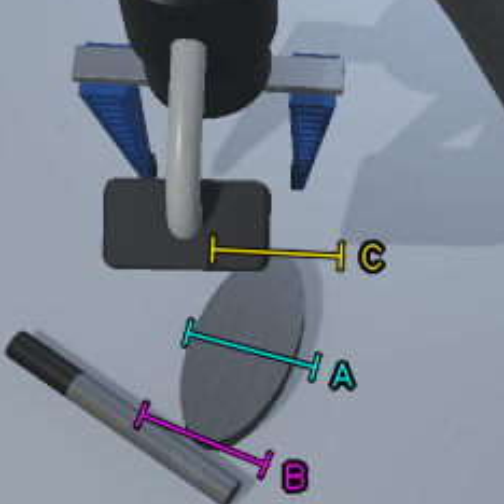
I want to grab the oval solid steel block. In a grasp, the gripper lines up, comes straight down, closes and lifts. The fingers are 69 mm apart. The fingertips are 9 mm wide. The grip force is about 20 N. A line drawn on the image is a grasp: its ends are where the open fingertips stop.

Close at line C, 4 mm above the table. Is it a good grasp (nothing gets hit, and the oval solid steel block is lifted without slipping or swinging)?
No.
